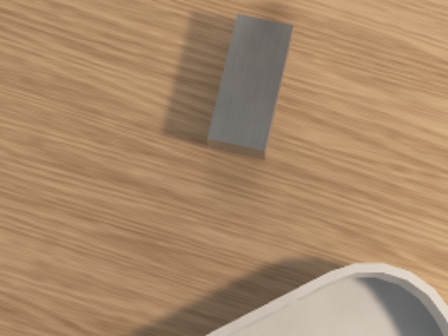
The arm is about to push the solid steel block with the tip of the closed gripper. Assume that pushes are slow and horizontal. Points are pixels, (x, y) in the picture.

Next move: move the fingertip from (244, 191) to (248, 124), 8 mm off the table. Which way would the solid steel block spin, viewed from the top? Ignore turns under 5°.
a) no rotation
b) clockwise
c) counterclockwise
a
